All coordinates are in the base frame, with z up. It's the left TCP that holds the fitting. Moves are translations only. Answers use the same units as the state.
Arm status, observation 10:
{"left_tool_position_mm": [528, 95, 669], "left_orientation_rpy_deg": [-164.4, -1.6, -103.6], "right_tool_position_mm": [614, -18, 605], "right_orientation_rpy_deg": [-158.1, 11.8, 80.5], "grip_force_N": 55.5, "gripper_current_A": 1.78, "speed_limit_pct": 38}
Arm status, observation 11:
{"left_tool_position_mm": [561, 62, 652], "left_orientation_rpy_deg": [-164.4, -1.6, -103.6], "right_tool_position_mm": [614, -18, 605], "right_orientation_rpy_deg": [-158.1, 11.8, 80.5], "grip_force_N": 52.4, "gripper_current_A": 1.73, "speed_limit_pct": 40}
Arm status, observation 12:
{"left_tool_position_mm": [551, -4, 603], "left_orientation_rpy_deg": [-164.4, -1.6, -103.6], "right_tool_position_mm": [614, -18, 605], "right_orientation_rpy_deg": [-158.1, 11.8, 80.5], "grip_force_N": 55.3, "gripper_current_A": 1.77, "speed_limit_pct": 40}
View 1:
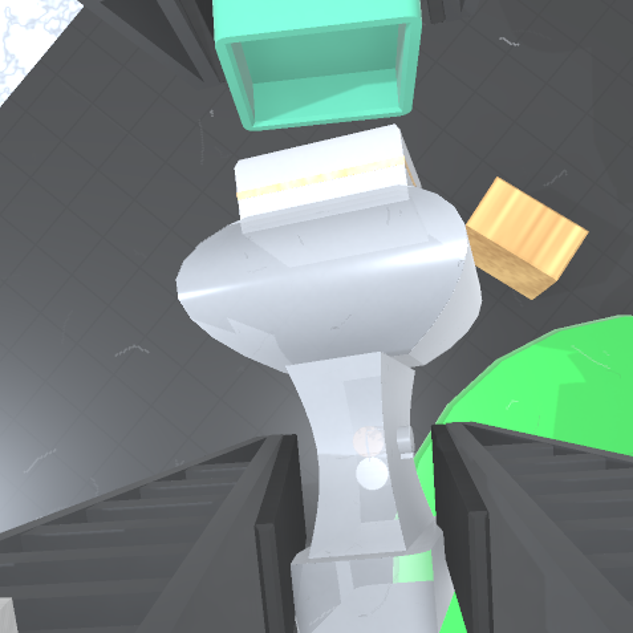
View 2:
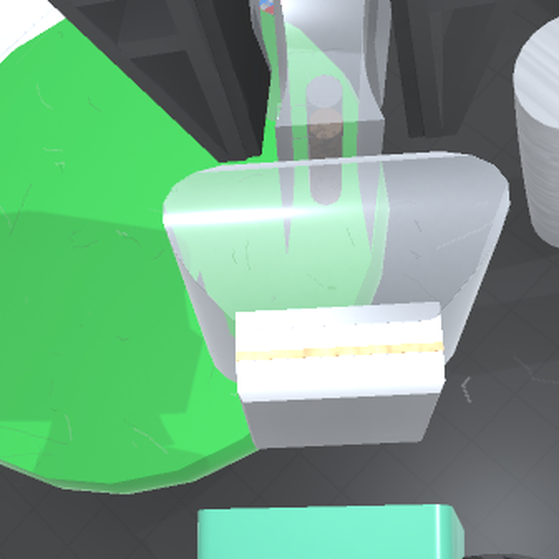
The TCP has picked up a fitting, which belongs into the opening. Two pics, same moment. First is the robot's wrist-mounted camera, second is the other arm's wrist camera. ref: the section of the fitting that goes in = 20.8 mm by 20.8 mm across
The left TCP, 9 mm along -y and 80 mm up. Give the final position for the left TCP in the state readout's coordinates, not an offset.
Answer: [551, -13, 683]
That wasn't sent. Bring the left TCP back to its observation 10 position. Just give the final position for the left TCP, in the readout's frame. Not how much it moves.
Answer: [528, 95, 669]
